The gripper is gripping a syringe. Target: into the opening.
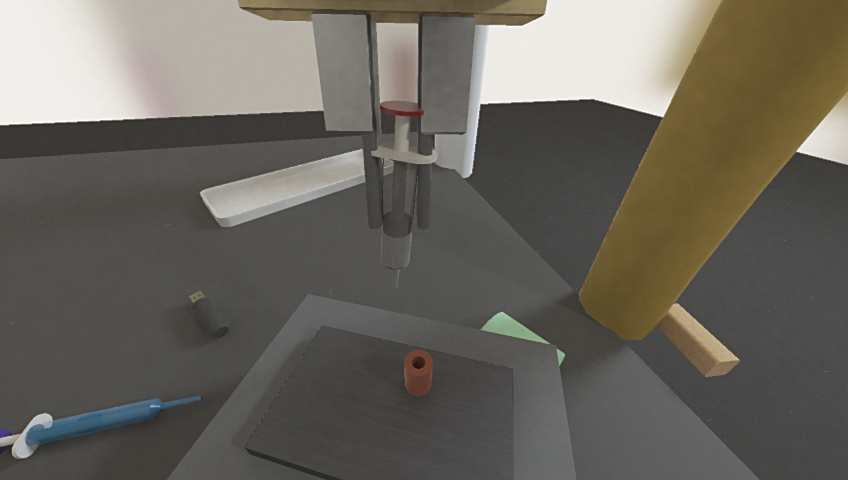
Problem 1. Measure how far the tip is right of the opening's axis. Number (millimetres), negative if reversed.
-10
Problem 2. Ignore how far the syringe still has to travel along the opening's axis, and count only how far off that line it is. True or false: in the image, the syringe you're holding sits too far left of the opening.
True
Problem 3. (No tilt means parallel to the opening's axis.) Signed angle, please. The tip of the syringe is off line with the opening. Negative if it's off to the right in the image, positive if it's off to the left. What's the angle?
4.3°
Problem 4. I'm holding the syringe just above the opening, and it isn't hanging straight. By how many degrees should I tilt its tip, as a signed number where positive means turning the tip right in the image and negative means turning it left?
4.3°
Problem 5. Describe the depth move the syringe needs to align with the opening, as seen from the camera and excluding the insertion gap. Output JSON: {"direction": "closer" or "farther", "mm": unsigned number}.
{"direction": "closer", "mm": 38}
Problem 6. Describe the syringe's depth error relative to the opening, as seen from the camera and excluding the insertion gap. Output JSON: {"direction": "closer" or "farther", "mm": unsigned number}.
{"direction": "farther", "mm": 38}
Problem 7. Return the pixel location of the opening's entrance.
[418, 362]
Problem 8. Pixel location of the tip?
[393, 286]
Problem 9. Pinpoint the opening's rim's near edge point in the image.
[419, 368]
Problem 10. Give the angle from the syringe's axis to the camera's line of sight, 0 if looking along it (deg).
45.1°
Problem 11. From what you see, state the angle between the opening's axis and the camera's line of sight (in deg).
31.9°
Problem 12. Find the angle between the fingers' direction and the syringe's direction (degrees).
8.1°
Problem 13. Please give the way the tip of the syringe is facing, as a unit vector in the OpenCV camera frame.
[-0.09, 0.82, 0.56]
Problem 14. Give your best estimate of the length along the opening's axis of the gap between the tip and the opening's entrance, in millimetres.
5 mm
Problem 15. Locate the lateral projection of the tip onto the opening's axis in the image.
[418, 355]
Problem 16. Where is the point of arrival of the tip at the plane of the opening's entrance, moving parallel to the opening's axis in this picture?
[393, 293]
